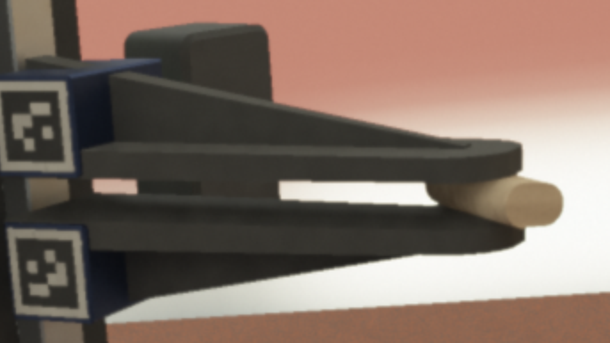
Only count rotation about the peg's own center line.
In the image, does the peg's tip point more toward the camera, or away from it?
toward
